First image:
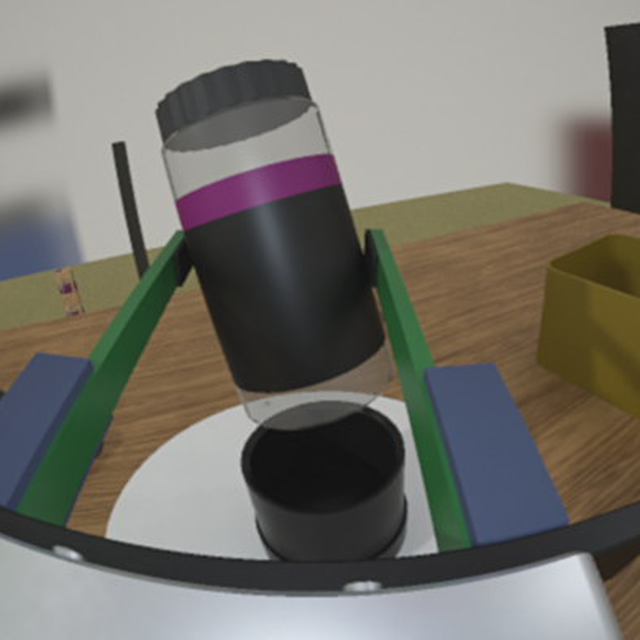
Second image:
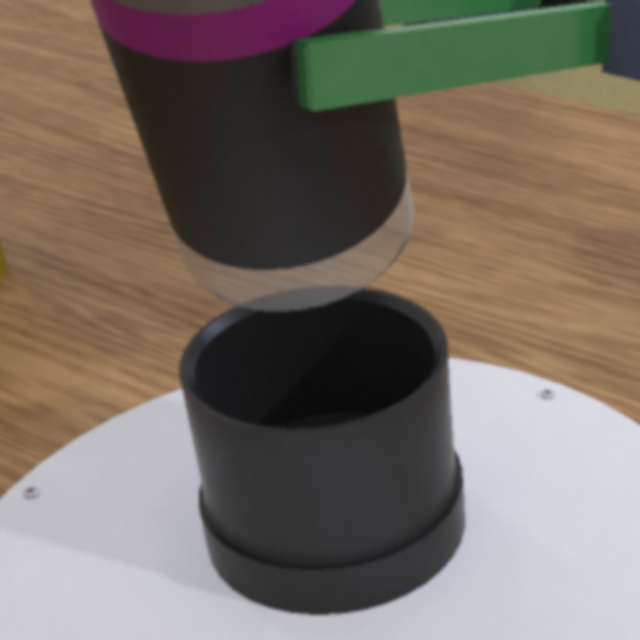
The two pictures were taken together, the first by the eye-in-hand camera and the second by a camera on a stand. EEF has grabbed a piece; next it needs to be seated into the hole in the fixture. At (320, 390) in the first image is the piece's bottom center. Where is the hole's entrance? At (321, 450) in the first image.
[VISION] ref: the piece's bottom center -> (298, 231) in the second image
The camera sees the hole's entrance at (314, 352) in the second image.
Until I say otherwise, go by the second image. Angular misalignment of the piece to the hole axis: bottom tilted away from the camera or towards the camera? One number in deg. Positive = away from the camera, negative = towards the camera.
15

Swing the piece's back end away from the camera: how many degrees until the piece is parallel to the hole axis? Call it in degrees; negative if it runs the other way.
15

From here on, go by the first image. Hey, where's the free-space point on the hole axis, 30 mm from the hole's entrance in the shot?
(313, 392)

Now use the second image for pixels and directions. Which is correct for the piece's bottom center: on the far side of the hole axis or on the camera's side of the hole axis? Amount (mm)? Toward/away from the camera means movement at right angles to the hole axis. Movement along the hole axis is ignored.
3.1 mm to the far side

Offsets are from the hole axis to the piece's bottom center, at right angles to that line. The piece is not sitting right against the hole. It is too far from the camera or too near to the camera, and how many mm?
Too far from the camera, by 3.1 mm.

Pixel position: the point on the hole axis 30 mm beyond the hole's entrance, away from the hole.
(300, 244)

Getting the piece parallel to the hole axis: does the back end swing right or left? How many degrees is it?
5° right

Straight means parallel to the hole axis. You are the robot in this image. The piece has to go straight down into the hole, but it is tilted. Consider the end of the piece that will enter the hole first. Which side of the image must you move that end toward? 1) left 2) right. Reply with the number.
1

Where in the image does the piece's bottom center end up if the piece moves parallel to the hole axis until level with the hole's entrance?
(313, 346)

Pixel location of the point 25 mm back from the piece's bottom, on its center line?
(276, 146)

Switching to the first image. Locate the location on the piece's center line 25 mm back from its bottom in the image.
(299, 327)

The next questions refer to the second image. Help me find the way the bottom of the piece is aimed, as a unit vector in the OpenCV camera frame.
[0.07, 0.61, 0.79]

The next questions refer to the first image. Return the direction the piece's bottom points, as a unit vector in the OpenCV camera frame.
[0.29, 0.95, 0.08]

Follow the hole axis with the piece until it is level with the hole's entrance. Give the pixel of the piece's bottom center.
(328, 452)
